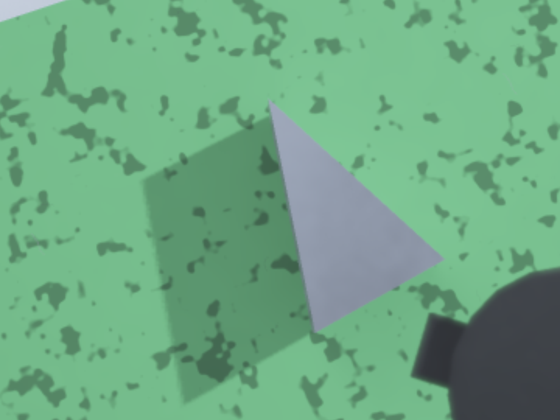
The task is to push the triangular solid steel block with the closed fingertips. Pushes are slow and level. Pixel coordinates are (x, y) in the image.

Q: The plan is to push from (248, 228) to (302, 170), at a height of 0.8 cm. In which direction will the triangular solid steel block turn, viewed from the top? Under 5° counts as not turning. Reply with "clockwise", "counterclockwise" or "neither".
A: clockwise
